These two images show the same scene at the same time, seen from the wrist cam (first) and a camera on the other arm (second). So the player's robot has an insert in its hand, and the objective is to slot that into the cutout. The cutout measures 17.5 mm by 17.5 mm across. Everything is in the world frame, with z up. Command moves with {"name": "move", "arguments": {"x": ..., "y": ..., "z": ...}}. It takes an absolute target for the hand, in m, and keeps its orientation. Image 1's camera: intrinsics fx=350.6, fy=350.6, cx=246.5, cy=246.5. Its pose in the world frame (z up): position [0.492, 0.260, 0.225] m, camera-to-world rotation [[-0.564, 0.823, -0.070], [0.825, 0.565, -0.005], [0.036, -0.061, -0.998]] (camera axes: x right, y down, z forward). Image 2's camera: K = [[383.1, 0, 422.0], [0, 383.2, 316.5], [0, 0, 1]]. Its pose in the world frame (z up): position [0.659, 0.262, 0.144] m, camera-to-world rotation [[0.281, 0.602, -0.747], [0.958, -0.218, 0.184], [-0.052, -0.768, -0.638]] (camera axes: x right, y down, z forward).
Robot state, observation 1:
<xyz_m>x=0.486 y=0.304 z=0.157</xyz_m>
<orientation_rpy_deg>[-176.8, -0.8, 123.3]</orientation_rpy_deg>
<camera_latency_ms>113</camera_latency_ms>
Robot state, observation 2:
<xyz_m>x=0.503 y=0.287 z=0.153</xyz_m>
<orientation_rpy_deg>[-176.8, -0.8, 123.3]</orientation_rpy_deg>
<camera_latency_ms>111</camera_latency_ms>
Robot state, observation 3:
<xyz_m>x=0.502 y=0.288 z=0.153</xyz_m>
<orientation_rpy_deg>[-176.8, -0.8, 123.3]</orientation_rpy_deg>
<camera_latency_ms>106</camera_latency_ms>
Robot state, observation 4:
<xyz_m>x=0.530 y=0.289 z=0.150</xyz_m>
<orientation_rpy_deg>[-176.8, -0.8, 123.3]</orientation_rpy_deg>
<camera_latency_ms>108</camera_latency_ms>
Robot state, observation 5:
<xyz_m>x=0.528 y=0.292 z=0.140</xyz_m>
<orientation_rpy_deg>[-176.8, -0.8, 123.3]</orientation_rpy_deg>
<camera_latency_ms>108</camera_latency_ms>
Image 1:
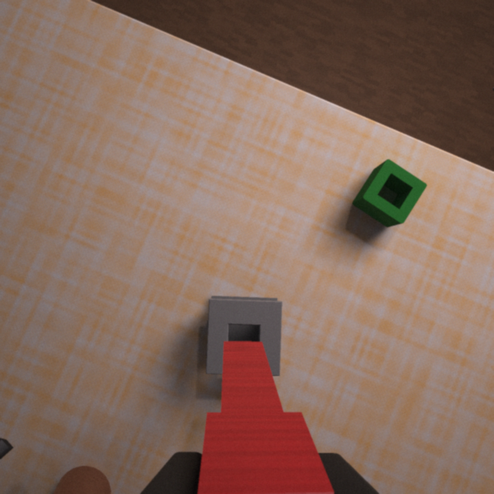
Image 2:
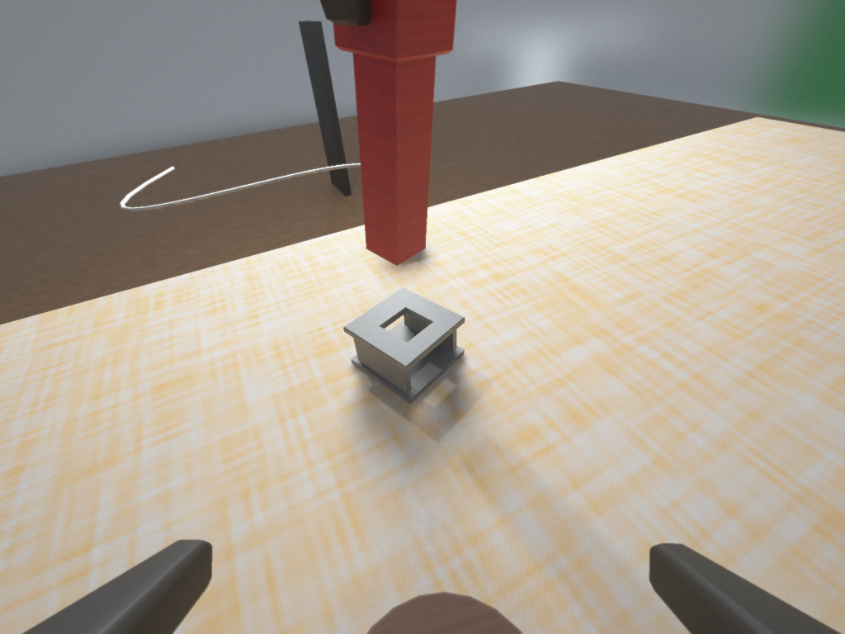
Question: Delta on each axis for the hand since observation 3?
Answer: x=0.026 y=0.004 z=-0.013
